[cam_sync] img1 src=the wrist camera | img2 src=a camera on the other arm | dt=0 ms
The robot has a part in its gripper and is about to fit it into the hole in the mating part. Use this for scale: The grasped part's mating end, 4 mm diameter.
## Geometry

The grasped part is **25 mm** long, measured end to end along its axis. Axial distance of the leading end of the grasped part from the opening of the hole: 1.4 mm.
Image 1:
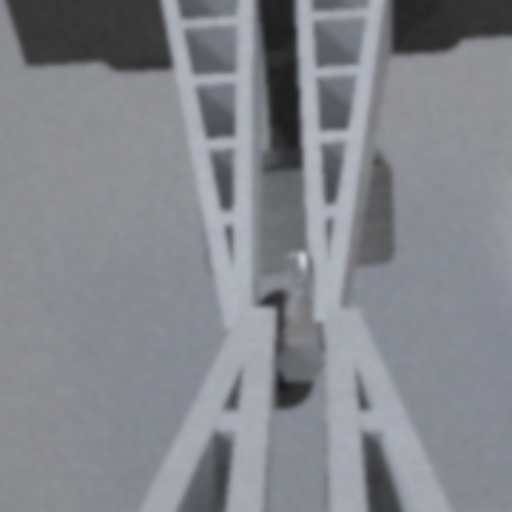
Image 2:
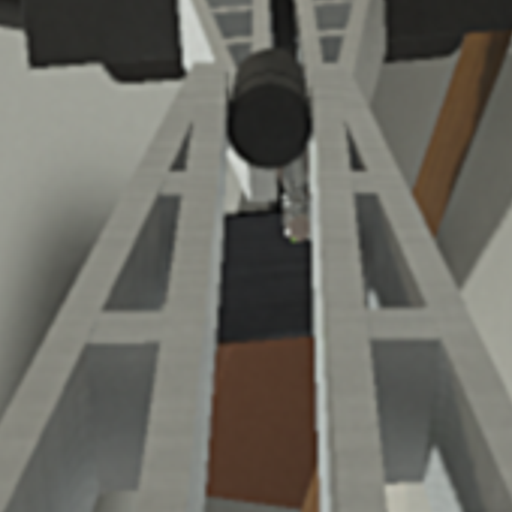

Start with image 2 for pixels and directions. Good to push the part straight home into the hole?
No. Swing the part's tail end 6.1° further from the camera, pivoting on its tip. Move the part 3 mm to the left and 21 mm nearer to the camera. Then slide it straight in.
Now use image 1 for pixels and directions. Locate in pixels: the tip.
[300, 263]
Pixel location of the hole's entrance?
[281, 381]
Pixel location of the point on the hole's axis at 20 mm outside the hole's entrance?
[278, 457]
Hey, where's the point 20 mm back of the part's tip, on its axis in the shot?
[299, 340]
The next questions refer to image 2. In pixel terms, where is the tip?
[299, 228]
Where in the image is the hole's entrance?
[270, 84]
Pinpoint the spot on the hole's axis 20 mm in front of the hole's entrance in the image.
[270, 57]
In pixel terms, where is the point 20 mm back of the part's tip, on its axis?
[295, 171]
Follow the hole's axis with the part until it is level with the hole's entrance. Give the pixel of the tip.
[299, 231]
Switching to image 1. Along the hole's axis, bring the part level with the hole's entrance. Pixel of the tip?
[300, 259]
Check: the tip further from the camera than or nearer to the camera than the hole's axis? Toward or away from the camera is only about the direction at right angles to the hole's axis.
nearer
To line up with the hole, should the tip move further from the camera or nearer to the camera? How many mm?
further, 21 mm
